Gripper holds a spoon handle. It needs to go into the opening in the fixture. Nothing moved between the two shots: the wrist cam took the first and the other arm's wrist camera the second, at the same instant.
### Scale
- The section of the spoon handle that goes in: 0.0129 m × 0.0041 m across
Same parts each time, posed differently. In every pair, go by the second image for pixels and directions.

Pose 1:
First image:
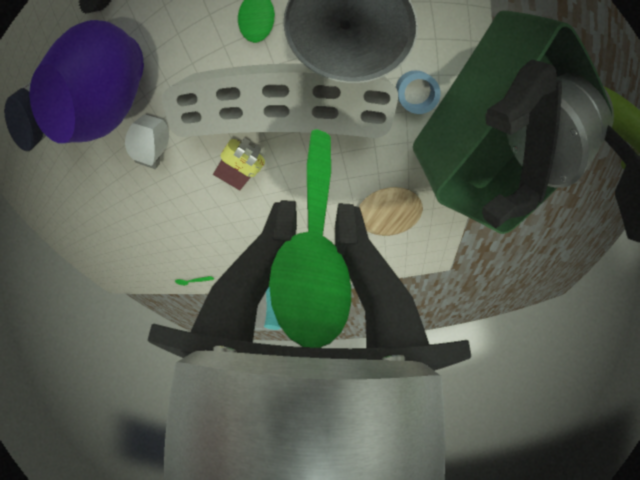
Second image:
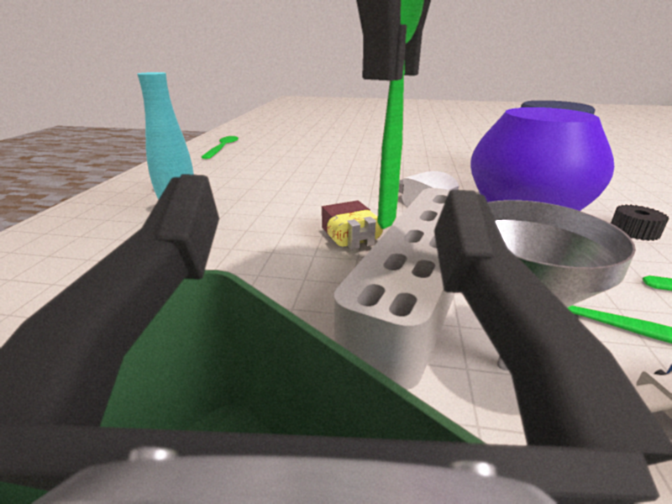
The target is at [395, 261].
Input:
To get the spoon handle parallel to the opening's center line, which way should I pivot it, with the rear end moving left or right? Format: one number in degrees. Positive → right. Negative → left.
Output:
0.1
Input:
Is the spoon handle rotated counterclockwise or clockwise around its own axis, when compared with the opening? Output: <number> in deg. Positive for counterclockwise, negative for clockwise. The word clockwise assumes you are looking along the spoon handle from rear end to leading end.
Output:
-19.3
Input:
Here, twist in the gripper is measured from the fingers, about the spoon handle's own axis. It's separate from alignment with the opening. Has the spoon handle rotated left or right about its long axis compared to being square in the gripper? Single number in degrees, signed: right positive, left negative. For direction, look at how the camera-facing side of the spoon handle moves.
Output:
-19.3
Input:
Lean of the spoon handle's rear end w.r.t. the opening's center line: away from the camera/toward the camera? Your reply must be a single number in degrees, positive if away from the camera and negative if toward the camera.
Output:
-0.1
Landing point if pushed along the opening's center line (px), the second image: [384, 256]
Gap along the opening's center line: 17.9 mm

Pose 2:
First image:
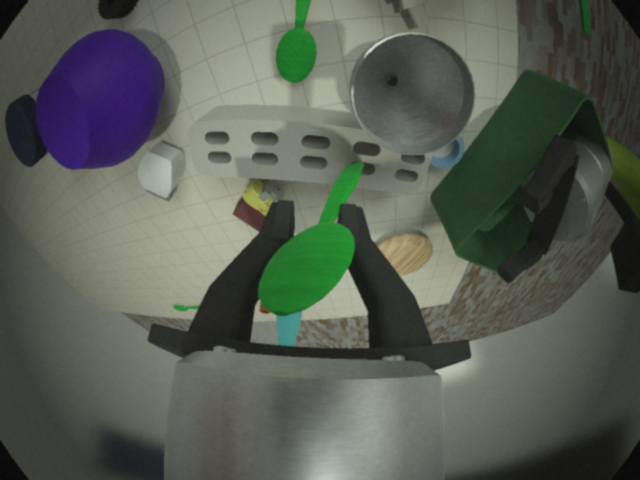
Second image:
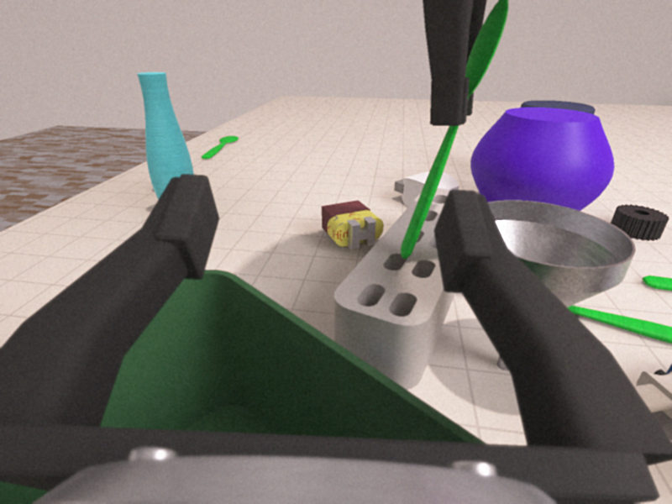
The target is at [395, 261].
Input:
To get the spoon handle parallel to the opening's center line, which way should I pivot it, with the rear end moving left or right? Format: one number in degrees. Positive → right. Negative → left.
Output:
-14.5
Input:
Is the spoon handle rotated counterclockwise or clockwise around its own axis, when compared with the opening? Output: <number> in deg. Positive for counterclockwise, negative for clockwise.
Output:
26.9
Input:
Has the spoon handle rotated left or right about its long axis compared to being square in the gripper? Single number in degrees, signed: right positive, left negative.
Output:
22.2
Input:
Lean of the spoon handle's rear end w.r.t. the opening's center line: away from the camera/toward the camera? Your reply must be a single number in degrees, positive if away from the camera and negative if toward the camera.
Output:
12.3
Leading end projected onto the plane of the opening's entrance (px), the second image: [403, 257]
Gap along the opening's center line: 1.0 mm

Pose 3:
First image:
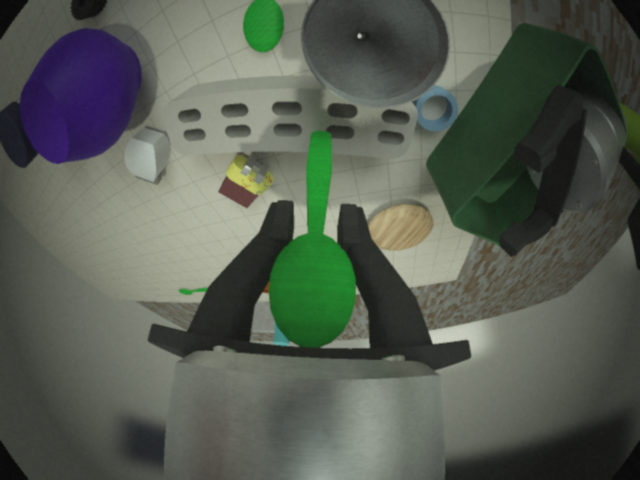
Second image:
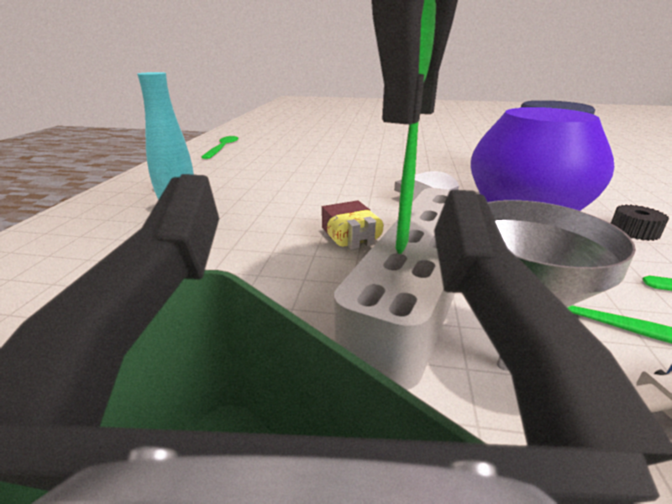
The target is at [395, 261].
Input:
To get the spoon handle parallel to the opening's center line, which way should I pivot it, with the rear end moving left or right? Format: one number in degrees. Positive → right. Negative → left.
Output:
0.0
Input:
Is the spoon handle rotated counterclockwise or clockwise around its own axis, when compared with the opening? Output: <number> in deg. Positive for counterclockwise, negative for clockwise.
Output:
-1.3
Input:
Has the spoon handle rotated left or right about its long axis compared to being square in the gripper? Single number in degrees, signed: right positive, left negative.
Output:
-0.9
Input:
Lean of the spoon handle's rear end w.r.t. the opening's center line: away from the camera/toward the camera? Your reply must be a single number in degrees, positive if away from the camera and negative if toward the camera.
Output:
0.0
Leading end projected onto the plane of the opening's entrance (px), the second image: [401, 251]
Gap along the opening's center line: 0.4 mm

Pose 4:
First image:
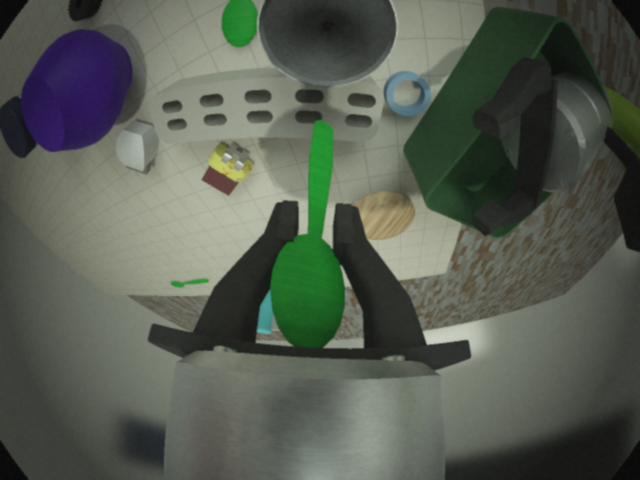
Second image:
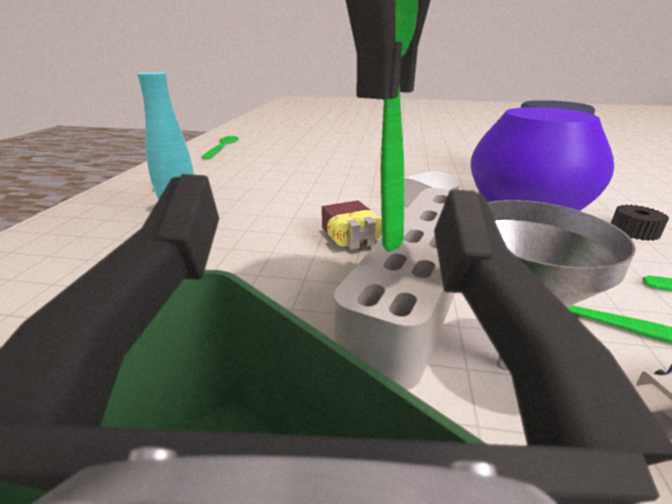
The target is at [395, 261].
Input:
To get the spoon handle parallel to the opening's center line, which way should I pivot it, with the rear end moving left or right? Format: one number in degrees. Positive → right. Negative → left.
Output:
4.8
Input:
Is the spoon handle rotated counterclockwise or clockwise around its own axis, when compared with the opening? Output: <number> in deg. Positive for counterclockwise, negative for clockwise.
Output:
-28.1
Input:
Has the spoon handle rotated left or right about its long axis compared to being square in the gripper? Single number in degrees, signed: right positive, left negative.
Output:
-28.1
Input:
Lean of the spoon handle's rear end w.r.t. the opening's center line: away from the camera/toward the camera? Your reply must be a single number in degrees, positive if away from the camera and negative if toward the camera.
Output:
2.6
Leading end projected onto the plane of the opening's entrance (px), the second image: [391, 271]
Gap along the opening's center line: 12.8 mm

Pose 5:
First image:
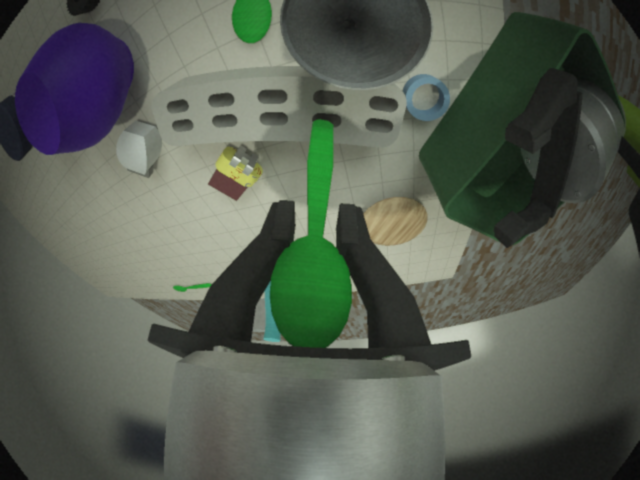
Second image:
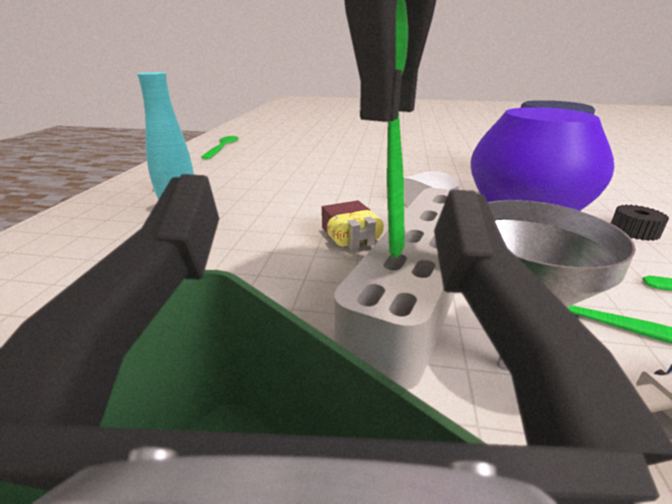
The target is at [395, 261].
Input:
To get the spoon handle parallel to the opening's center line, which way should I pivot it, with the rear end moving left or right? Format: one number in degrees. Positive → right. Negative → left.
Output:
6.1
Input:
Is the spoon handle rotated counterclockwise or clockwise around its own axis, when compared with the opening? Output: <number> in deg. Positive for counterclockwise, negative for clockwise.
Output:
-8.7
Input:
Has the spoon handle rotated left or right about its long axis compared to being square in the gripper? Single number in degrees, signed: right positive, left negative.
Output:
-8.7
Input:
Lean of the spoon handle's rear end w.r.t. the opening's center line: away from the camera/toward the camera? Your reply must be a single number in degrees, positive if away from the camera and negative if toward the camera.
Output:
2.3
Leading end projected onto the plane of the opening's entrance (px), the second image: [396, 259]
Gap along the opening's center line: 3.0 mm
